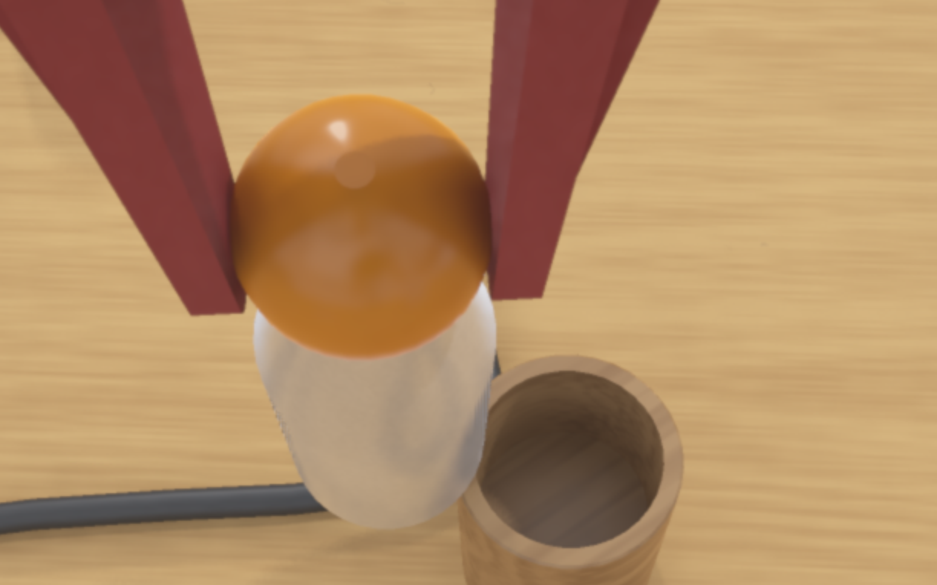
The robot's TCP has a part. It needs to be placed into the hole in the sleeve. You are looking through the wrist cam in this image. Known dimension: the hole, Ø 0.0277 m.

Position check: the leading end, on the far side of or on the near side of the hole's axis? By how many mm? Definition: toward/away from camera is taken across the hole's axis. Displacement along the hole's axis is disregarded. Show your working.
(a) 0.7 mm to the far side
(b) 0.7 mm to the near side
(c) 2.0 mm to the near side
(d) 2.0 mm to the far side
Leading end at (387, 435), hole at (568, 456)
Gap along the axis ≈ 6.1 mm
Pushed straight in, it lands at (390, 450)
Its miss has a component of 12.7 px to the far side
Scale that way ≈ 6.38 px/mm
Offset = 12.7 / 6.38 = 2.0 mm
Answer: d
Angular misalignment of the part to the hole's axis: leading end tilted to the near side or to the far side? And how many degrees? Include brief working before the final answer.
Leading end at (387, 435)
50 mm back along its center line: (372, 311)
If it were straight, that would be at (354, 263)
The difference has a component of 46.5 px to the near side
At about 8.1 px/mm, that's 46.5 / 8.1 = 5.7 mm
Its upper end leans asin(5.7 / 50) = 7° that way, so its leading end points to the far side
Answer: far side, 7 deg
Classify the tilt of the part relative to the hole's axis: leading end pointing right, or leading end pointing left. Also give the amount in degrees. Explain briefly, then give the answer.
Leading end at (387, 435)
50 mm back along its center line: (372, 311)
If it were straight, that would be at (354, 263)
The difference has a component of 18.0 px right
At about 9.17 px/mm, that's 18.0 / 9.17 = 2.0 mm
Its upper end leans asin(2.0 / 50) = 2° that way, so its leading end points left
Answer: left, 2 deg
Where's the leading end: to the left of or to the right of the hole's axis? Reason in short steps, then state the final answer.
Leading end at (387, 435), hole at (568, 456)
Gap along the axis ≈ 6.1 mm
Pushed straight in, it lands at (390, 450)
Its miss has a component of 177.5 px left
Scale that way ≈ 6.83 px/mm
Offset = 177.5 / 6.83 = 26.0 mm
Answer: left
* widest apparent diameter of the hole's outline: 190 px
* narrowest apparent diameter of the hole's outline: 176 px
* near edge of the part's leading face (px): (388, 526)
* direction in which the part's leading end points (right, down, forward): [-0.02, 0.30, 0.95]
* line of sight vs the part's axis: 16 deg
